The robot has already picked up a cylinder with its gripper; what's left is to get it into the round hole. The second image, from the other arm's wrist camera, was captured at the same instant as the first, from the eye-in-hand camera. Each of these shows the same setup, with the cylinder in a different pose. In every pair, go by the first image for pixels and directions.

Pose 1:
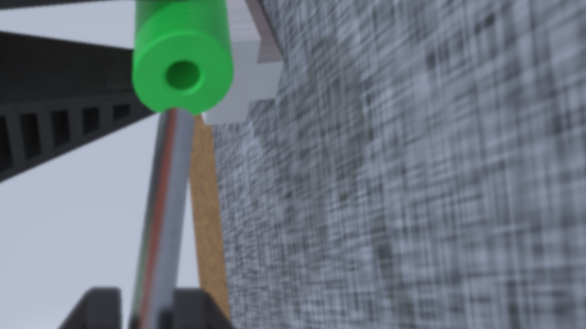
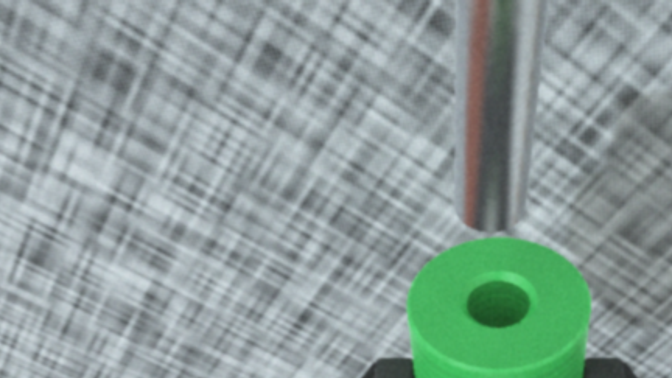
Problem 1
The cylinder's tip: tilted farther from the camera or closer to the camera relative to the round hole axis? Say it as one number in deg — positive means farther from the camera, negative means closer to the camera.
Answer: -2
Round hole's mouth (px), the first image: (182, 77)

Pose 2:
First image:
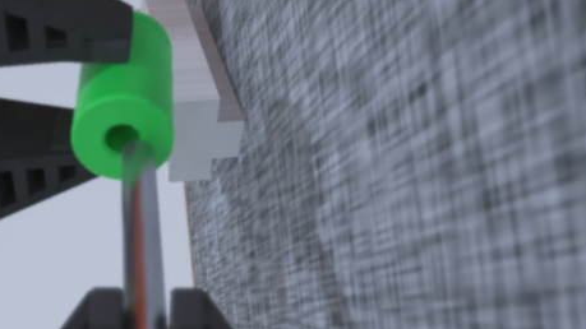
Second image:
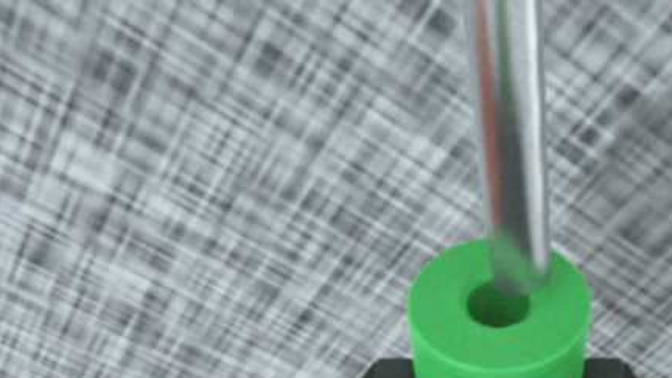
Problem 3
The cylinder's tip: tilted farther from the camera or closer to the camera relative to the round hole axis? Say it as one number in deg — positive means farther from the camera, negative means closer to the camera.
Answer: 4
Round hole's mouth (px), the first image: (122, 141)
